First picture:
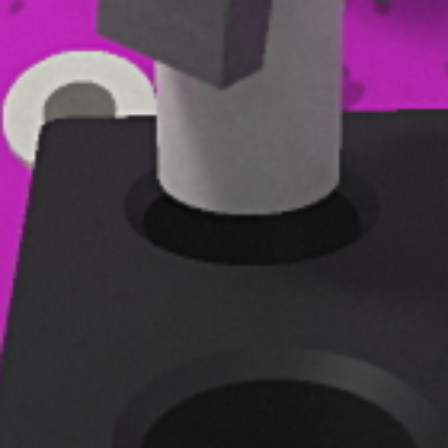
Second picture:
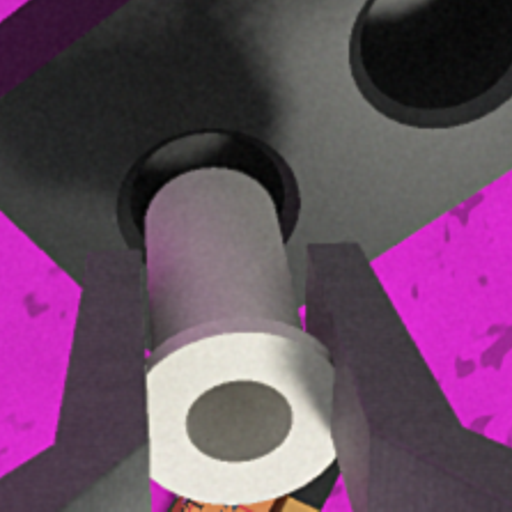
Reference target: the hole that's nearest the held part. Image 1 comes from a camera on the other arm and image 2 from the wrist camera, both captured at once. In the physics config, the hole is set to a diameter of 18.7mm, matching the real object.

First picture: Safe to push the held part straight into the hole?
Yes. It's lined up and straight, so guide it straight in.
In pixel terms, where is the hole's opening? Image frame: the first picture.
(251, 202)
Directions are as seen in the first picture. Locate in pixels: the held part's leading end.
(248, 173)
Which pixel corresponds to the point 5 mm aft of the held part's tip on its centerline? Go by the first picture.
(248, 119)
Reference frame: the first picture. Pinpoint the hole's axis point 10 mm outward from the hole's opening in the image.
(251, 95)
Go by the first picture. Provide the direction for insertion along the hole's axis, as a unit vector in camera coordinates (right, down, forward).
[0.02, 0.92, 0.40]
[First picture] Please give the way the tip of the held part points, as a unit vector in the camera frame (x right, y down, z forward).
[0.01, 0.92, 0.39]
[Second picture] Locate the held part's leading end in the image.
(211, 223)
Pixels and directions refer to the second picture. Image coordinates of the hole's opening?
(208, 208)
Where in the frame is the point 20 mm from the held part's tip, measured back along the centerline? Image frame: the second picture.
(228, 344)
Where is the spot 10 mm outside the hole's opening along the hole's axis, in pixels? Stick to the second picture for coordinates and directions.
(216, 261)
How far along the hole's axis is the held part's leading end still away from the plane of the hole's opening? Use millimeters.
2.8 mm
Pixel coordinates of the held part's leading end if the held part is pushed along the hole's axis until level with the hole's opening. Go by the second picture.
(208, 209)
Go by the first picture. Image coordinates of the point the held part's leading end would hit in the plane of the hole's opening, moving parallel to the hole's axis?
(248, 202)
